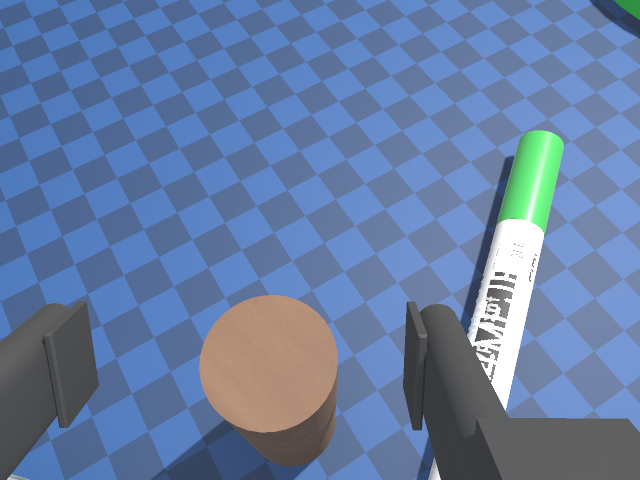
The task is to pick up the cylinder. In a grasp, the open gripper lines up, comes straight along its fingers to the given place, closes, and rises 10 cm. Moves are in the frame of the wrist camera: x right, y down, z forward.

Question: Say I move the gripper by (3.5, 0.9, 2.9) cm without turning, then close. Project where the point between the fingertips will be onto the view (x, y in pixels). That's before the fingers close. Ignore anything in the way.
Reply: (399, 358)

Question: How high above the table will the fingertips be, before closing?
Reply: 3.6 cm

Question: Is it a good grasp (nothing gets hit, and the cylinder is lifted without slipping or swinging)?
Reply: No

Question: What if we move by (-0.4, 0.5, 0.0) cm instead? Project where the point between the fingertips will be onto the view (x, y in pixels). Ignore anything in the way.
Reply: (228, 368)
